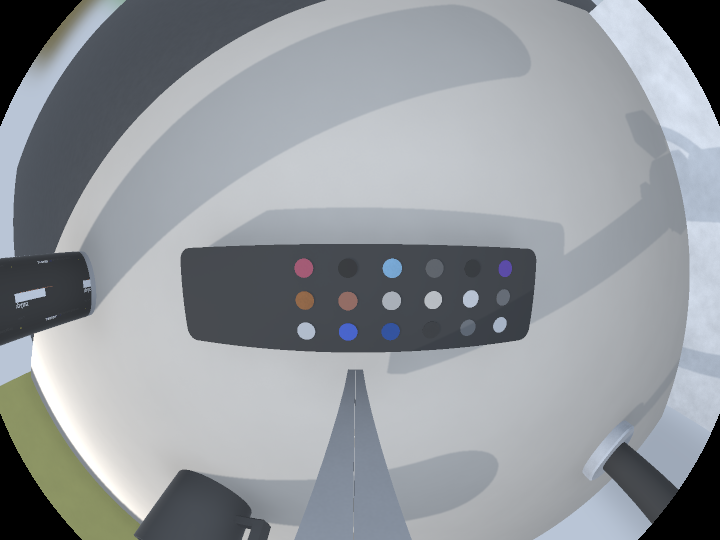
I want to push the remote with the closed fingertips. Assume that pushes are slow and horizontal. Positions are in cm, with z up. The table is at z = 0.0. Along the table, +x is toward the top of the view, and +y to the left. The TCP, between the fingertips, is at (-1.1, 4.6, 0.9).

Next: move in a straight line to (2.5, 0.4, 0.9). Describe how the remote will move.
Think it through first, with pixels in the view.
The push goes from (355, 383) to (453, 303).
In the view, it goes mostly right.
The center of mass is at (358, 296).
The push's line passes below the center of mass.
Pushing right, below the center of mass, turns it counterclockwise.
Answer: It slides, and turns counterclockwise by about 15° (seen from above).
